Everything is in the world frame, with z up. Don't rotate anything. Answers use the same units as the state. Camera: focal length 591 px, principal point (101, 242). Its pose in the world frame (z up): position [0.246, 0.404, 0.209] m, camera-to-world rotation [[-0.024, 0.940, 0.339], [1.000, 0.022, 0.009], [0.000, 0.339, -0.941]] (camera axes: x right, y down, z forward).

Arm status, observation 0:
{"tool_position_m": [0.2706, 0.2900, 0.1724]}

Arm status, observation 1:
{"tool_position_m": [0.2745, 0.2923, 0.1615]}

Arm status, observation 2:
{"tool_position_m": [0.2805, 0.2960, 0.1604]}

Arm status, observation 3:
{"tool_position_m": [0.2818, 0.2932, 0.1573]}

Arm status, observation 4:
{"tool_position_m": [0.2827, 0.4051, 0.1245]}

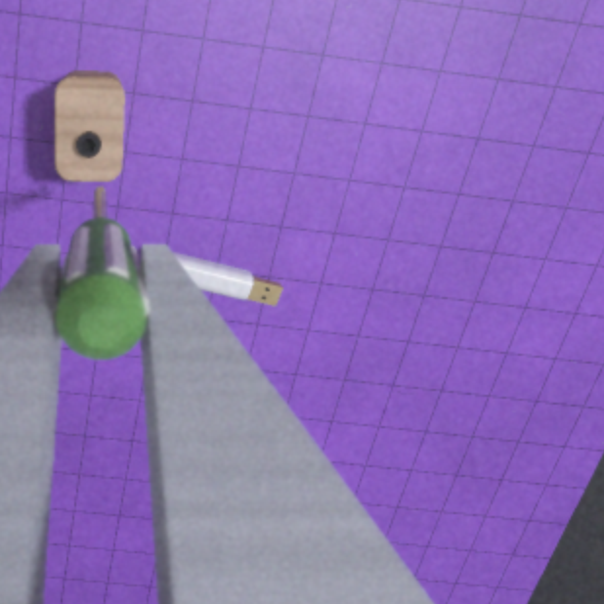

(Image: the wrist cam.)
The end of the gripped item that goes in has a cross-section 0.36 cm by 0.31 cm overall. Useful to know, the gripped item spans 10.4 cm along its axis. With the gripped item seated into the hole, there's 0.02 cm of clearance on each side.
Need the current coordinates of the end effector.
[0.2827, 0.4051, 0.1245]
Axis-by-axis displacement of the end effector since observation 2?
[0.0022, 0.1091, -0.0359]
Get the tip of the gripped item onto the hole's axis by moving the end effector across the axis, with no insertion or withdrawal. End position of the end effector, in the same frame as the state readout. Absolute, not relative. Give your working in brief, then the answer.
Now at [0.2827, 0.4051, 0.1245]
Move by [-0.0112, -0.0037, 0.0000]
x: 0.2827 - 0.0112 = 0.2715
y: 0.4051 - 0.0037 = 0.4014
z: 0.1245 + 0.0000 = 0.1245
So: [0.2715, 0.4014, 0.1245]
